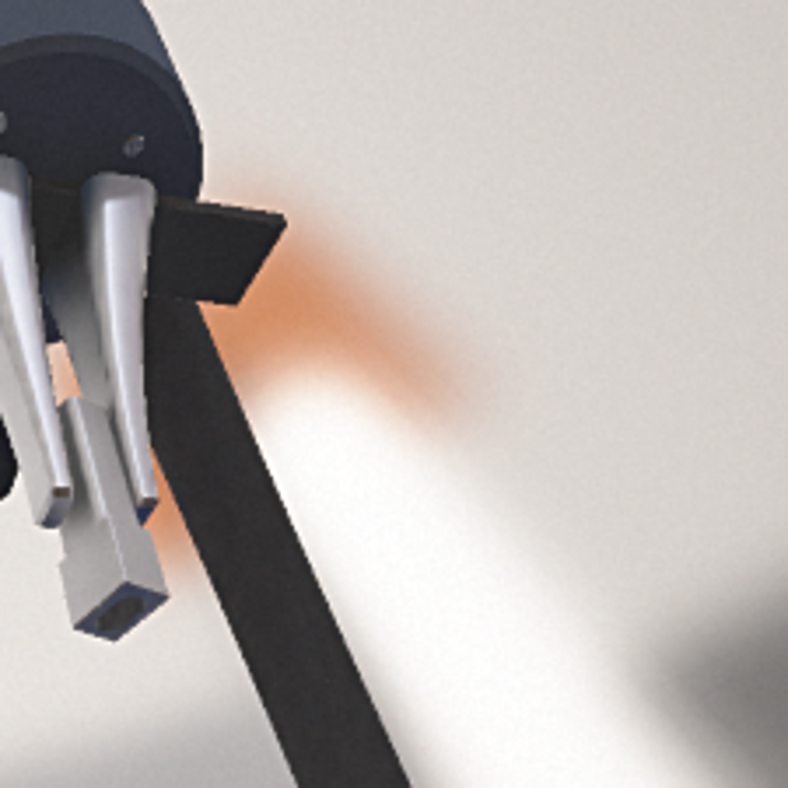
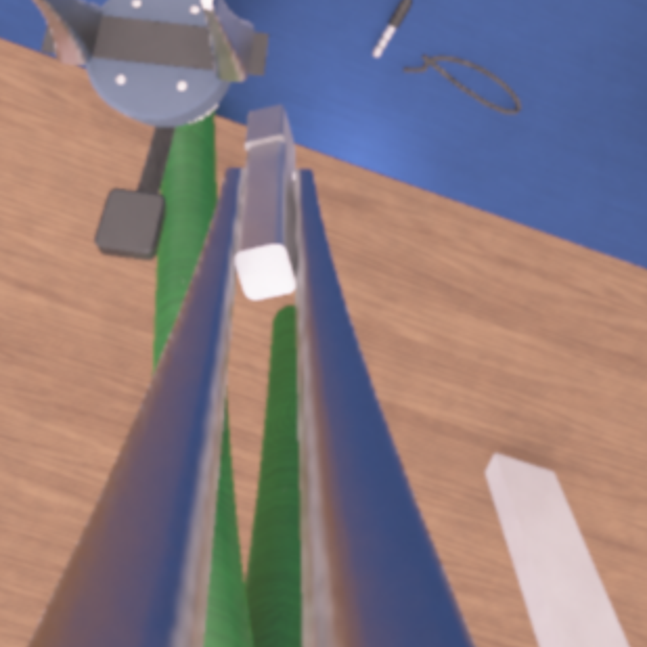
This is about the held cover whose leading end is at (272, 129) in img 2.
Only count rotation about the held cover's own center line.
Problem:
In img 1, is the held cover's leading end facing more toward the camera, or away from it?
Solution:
toward
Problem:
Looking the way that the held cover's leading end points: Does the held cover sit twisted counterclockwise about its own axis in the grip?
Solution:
yes
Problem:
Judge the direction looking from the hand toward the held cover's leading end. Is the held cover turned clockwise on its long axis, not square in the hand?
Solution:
no
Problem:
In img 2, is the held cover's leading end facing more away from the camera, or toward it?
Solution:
away
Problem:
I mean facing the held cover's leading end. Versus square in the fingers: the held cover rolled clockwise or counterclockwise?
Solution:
clockwise
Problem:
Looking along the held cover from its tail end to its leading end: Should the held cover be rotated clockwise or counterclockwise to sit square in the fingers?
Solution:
clockwise
